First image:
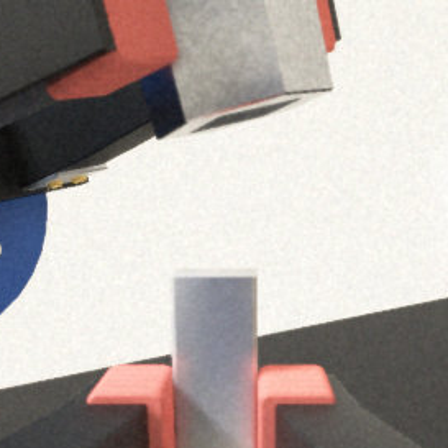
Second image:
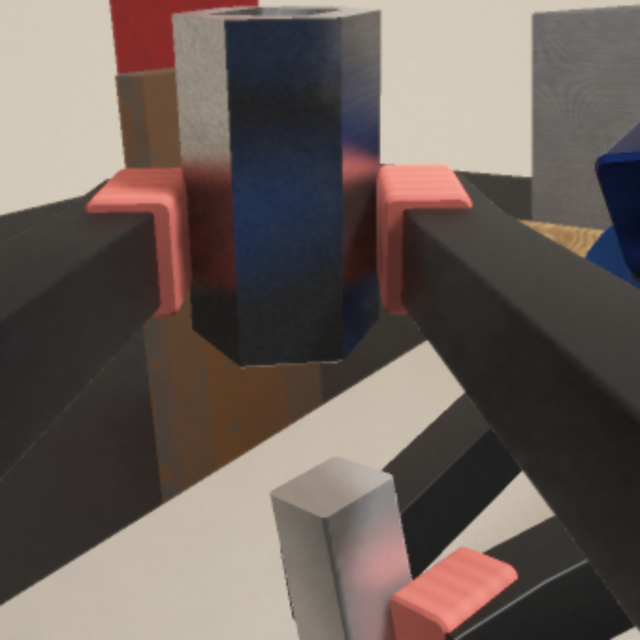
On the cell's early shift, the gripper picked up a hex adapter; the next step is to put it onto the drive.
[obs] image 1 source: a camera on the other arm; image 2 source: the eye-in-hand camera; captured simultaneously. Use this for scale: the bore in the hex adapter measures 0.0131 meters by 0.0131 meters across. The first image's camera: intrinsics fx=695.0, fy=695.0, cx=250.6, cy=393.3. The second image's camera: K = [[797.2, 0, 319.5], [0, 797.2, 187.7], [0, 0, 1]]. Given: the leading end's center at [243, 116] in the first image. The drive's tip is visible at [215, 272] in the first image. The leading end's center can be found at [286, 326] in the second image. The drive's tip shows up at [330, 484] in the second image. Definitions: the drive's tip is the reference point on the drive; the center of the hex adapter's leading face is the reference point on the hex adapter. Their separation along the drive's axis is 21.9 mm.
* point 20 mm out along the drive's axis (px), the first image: [213, 130]
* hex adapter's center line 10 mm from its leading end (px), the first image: [225, 40]
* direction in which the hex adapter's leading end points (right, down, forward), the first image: [0.25, 0.93, 0.27]
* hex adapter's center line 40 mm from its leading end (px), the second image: [278, 34]
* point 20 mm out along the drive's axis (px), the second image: [303, 344]
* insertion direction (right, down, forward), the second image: [0.18, 0.98, 0.09]
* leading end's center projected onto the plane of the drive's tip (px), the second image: [315, 474]
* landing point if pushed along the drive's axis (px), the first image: [244, 272]
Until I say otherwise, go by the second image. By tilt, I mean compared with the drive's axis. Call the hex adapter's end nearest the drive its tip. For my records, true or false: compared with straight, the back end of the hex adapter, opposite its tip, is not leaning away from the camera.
True
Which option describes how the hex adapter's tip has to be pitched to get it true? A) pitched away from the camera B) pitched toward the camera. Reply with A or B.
B
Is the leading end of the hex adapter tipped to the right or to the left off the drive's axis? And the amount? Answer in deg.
left, 8.7°
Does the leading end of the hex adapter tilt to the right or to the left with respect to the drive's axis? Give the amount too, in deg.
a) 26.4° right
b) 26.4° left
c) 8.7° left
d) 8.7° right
c
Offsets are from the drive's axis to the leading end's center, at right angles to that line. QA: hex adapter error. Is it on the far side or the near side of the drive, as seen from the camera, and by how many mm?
Far side, 4.0 mm
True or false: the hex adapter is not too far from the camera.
False
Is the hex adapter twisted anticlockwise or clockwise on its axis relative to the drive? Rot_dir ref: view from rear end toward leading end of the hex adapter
anticlockwise
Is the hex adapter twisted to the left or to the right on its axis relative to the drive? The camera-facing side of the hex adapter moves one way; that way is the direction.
right
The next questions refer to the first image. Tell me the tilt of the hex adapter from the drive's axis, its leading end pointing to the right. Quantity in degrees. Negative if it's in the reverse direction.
14.6
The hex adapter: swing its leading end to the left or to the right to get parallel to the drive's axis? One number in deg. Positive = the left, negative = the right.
14.6
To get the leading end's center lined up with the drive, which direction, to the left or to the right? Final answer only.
left
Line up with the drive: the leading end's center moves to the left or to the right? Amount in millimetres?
left, 4.3 mm
